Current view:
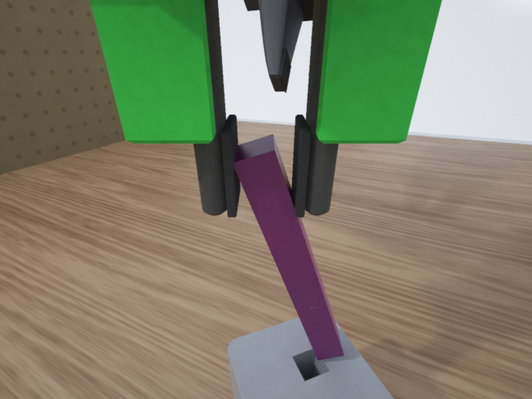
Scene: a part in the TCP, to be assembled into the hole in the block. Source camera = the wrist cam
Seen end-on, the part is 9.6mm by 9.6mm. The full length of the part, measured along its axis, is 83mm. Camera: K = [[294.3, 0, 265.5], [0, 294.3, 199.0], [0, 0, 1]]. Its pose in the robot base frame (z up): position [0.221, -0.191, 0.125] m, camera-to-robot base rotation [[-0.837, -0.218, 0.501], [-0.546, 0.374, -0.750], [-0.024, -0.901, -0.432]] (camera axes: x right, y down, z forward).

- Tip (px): [328, 345]
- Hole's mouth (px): [310, 363]
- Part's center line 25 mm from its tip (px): [312, 303]
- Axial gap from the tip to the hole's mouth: 4.4 mm
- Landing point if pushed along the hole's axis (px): [327, 353]
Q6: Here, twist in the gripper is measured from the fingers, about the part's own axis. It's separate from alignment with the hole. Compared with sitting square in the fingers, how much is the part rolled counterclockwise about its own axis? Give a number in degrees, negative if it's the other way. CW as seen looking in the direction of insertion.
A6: 0
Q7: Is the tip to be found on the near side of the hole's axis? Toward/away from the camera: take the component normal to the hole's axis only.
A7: No
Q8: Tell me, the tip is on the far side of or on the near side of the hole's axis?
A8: Far side
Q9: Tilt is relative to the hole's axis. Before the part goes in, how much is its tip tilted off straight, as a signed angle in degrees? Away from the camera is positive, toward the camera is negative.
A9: +11°
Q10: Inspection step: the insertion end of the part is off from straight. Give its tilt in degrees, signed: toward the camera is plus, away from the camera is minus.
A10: -11°
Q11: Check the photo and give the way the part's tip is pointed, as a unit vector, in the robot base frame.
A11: [-0.18, -0.26, -0.95]
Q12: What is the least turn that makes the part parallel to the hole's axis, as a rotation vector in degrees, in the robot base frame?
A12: [15, -10, 0]
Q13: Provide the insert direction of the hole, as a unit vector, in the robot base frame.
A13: [0.00, 0.00, -1.00]
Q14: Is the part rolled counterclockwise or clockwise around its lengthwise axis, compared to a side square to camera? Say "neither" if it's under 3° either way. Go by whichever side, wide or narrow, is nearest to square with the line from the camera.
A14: Clockwise
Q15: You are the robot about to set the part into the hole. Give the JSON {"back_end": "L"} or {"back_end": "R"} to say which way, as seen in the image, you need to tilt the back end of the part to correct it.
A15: {"back_end": "R"}
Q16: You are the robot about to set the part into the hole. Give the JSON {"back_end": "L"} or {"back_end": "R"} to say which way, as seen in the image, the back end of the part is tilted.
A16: {"back_end": "L"}
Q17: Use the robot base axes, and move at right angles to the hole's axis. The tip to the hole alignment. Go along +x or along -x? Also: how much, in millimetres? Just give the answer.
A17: 3.7 mm +x
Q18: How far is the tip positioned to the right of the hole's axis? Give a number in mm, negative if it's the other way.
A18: 5.9
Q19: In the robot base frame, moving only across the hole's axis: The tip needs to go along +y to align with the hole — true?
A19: Yes
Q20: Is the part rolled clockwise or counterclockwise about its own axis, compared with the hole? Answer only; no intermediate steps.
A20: Clockwise
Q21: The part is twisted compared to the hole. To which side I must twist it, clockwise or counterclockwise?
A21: Counterclockwise
